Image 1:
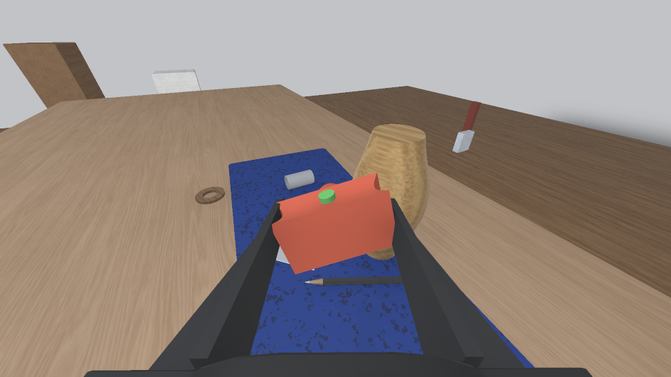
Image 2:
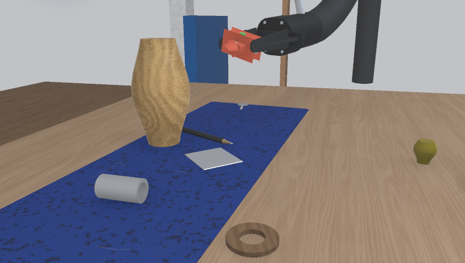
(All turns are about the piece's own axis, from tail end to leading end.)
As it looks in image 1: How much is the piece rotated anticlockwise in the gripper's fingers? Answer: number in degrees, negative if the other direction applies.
15
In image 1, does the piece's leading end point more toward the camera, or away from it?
away
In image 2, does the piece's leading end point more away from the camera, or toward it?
toward
